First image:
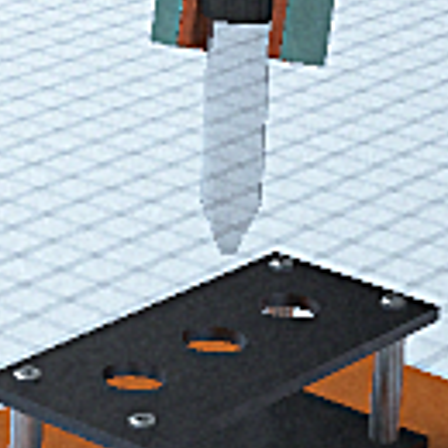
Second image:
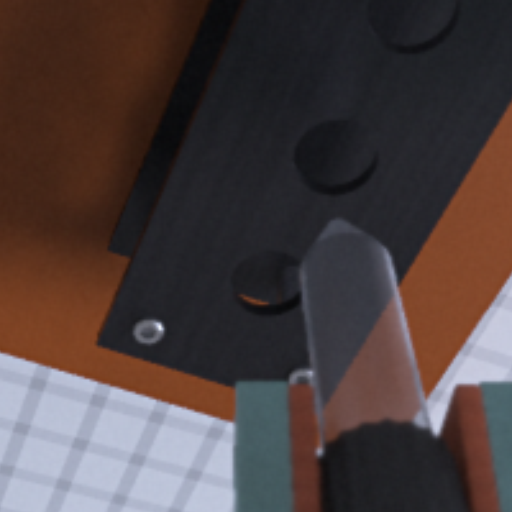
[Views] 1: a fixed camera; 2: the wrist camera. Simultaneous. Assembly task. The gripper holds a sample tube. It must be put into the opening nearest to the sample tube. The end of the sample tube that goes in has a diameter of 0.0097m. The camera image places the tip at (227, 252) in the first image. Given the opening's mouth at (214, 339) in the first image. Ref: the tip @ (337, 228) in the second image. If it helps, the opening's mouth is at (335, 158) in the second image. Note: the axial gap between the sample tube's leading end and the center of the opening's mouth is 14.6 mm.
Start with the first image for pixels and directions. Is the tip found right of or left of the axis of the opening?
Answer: right
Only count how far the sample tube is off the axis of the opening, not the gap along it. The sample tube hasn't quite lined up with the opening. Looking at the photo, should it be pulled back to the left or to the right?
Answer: It should be pulled back to the left.
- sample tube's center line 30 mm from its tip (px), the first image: (237, 70)
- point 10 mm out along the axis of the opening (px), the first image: (217, 280)
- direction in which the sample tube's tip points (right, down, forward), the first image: [-0.03, 0.96, 0.29]
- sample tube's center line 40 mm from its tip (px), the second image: (384, 480)
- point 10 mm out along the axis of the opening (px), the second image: (343, 200)
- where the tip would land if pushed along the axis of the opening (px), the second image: (326, 164)
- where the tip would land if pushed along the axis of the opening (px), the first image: (222, 338)
